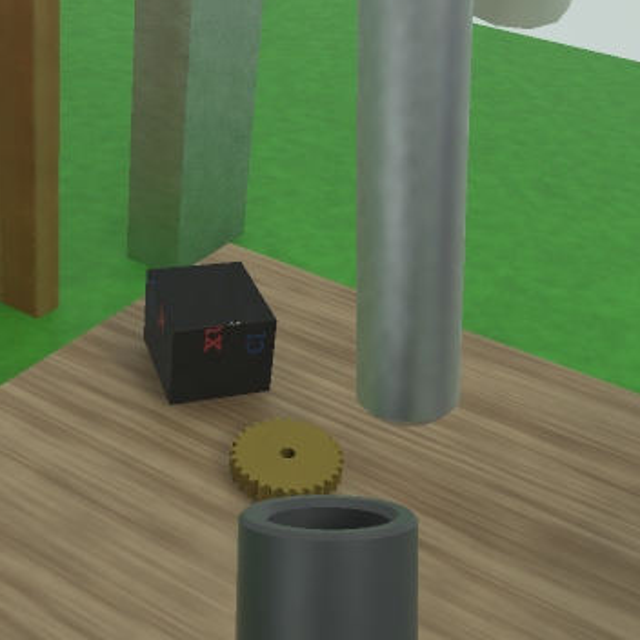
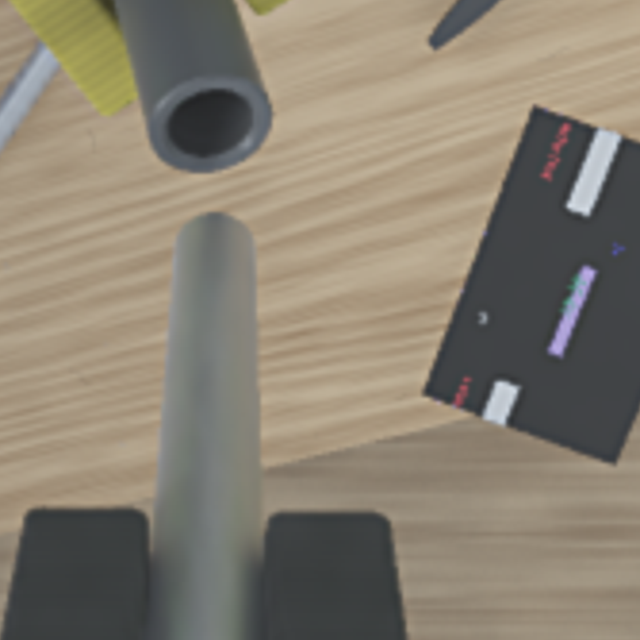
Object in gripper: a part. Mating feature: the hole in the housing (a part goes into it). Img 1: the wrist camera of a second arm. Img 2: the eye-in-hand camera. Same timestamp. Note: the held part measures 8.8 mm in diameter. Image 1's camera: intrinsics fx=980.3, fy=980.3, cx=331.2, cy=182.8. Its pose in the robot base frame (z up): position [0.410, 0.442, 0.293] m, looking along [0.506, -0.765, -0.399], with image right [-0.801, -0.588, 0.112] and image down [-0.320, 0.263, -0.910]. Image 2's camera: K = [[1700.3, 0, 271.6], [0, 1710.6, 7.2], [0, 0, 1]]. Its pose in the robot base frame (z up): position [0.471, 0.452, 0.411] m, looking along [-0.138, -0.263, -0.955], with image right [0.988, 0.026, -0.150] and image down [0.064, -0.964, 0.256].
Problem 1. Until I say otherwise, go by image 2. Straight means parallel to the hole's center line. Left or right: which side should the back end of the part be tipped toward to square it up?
Right
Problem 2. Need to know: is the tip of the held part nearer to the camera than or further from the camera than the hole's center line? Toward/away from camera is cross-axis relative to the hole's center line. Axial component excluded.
further
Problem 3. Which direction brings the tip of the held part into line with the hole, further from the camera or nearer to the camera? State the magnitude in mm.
nearer, 10.1 mm
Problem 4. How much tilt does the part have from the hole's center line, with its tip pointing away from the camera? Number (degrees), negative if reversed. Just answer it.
21
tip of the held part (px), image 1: [407, 406]
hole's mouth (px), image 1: [328, 512]
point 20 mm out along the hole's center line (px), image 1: [331, 250]
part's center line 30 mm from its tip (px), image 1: [413, 57]
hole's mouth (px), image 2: [211, 127]
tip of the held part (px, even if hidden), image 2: [215, 245]
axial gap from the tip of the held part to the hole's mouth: 7.1 mm
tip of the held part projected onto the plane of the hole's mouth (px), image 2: [202, 201]
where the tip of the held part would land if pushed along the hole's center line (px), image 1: [406, 491]
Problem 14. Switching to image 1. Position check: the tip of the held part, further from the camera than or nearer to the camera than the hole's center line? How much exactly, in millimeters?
further, 8.5 mm
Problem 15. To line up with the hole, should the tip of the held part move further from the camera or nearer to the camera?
nearer
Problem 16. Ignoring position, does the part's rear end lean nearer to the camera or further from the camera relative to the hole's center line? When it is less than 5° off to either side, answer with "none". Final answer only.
nearer
